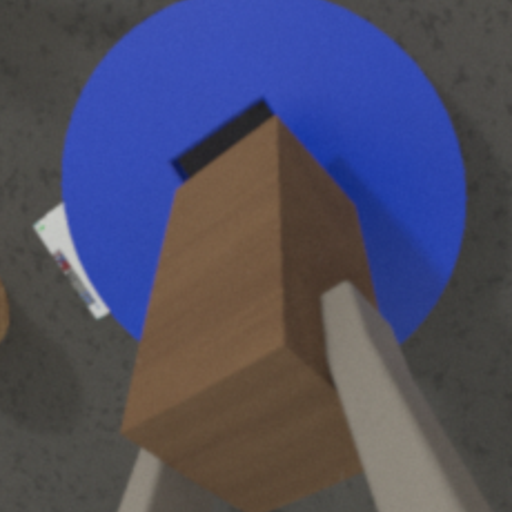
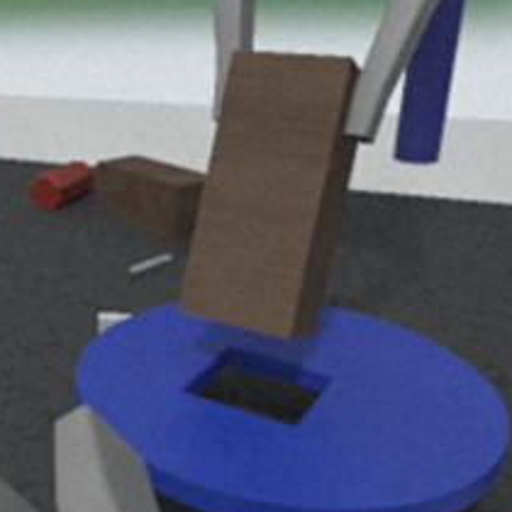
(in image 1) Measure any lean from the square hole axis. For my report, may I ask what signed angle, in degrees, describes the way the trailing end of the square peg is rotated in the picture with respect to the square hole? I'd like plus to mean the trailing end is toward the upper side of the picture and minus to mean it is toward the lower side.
-17°
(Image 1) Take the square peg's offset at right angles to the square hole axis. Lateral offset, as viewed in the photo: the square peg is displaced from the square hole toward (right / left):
Right
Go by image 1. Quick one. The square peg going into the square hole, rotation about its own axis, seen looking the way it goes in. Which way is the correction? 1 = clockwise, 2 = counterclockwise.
1
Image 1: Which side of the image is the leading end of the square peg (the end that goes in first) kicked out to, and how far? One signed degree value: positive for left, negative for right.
11°
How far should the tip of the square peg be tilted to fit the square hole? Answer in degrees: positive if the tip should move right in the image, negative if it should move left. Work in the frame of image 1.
+11°
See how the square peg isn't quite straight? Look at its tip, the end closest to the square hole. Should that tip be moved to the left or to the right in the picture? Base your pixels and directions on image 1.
Right
